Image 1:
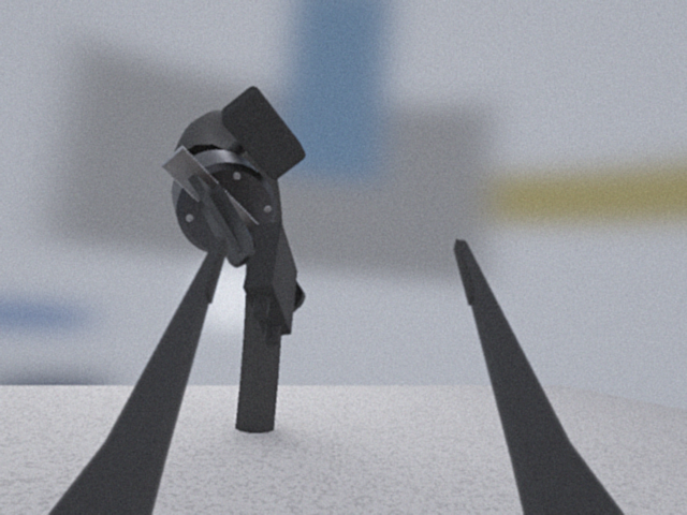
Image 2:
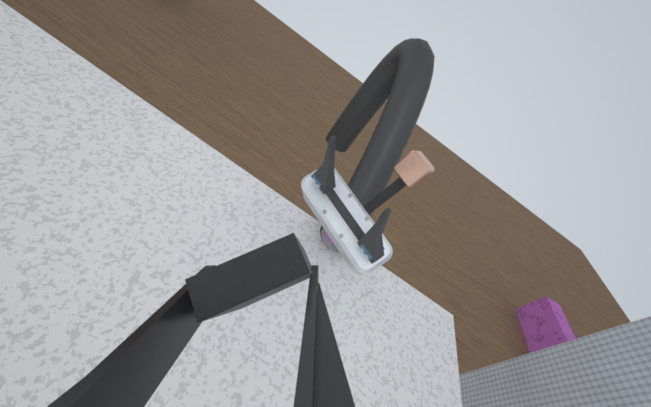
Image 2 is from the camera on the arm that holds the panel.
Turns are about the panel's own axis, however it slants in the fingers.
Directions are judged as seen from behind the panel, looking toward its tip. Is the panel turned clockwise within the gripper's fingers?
No

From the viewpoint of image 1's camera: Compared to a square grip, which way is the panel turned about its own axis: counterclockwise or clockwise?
Clockwise

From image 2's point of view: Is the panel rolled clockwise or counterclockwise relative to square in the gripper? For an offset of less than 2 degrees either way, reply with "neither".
Counterclockwise

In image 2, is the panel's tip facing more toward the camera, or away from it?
Away
